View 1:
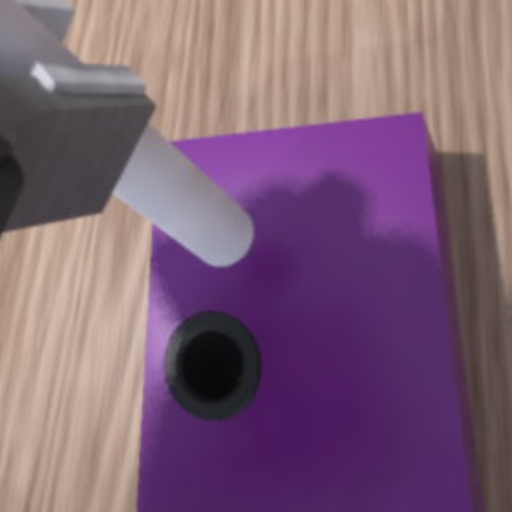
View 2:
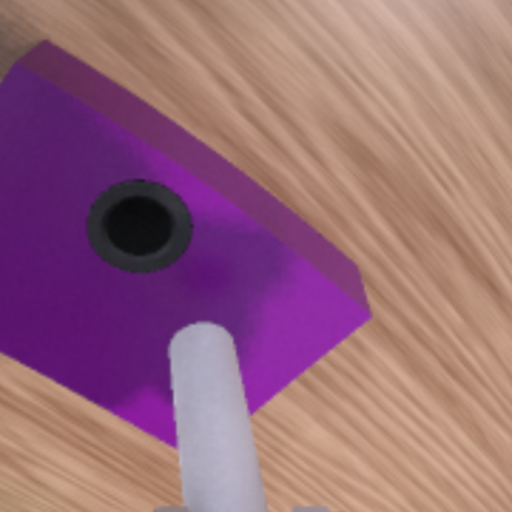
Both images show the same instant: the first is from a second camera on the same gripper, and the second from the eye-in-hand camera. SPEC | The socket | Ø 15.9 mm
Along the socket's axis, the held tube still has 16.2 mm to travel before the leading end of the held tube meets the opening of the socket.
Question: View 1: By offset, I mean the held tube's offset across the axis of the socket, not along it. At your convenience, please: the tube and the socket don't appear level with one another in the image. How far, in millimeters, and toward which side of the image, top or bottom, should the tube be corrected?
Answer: Toward the bottom, 28.4 mm
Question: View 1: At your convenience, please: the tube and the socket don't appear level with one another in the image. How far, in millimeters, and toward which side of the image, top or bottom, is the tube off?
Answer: Toward the top, 28.4 mm
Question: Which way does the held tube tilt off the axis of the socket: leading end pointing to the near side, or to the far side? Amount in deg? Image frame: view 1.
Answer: Near side, 6 deg
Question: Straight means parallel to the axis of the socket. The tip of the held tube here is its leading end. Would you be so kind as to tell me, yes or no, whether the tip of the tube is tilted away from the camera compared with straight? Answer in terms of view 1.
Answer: No
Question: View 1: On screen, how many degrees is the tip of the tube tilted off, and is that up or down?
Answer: 3°, down
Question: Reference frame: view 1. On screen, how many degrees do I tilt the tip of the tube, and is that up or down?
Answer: 3°, up
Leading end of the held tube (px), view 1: (223, 234)
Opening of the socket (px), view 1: (209, 363)
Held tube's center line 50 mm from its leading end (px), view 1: (112, 143)
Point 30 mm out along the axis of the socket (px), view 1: (157, 345)
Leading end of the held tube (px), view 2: (201, 349)
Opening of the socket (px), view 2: (138, 229)
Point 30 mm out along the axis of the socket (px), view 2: (122, 293)
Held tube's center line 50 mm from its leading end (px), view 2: (225, 506)
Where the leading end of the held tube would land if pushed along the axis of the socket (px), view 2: (204, 313)
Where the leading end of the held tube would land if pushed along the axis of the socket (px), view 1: (245, 251)
